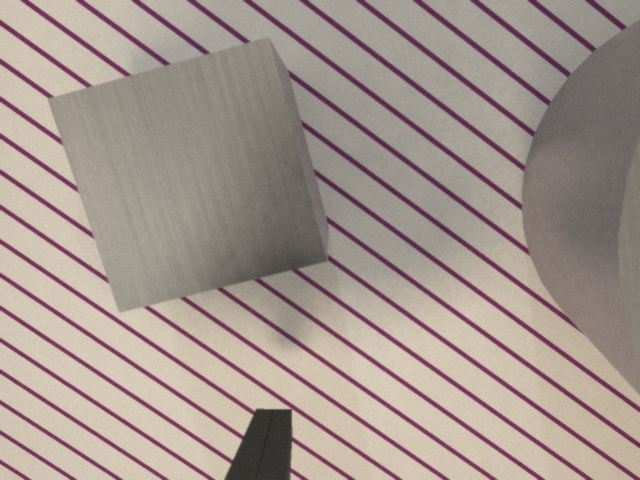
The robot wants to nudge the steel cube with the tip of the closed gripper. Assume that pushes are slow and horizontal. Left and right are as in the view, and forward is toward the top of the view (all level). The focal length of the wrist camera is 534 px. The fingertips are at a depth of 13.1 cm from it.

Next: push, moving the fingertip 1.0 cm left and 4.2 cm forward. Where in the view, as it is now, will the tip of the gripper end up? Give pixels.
[228, 249]

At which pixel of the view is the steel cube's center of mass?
[214, 175]

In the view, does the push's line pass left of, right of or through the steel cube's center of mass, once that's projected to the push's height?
Through it

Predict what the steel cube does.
It slides along with almost no turn.

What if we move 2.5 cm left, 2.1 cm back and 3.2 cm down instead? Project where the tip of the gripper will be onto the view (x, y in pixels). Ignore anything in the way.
[206, 428]

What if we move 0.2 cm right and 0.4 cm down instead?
[284, 412]
